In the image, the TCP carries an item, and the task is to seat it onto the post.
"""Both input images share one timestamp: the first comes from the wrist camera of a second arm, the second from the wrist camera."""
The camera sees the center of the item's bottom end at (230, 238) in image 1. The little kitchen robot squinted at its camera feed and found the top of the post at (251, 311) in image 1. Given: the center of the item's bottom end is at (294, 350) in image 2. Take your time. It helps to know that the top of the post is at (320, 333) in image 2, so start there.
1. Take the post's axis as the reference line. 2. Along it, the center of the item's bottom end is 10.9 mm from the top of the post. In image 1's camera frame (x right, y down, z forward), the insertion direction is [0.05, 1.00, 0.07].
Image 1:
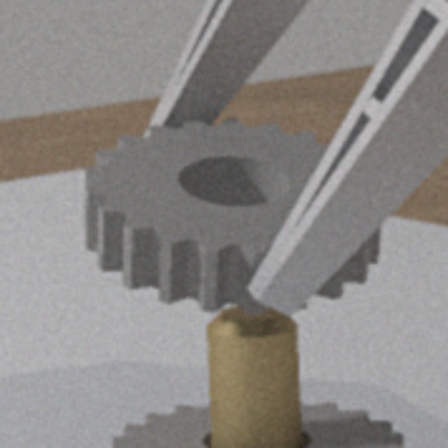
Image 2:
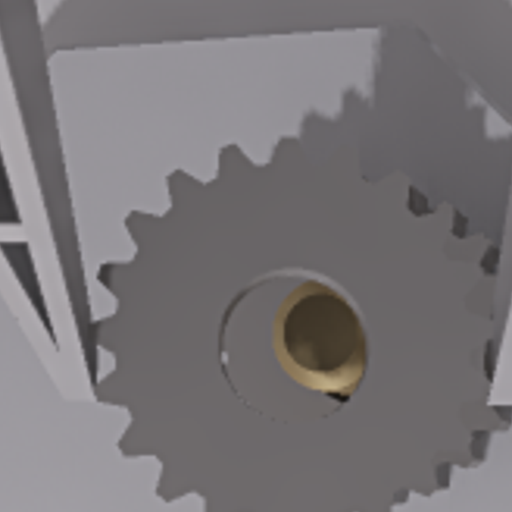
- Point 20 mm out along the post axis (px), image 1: (245, 173)
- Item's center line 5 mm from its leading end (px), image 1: (232, 207)
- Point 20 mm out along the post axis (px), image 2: (267, 317)
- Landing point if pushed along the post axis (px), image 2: (321, 356)
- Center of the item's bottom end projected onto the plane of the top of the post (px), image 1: (234, 314)

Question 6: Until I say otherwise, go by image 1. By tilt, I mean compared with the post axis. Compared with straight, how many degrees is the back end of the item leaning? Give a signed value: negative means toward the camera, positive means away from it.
-16.3°

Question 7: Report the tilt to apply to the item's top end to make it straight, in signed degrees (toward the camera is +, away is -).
-16.3°

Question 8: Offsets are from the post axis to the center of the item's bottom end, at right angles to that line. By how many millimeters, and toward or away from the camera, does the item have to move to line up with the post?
1.1 mm away from the camera.

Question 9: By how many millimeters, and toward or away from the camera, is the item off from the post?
1.1 mm toward the camera.

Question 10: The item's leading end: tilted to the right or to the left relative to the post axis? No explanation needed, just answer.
Left
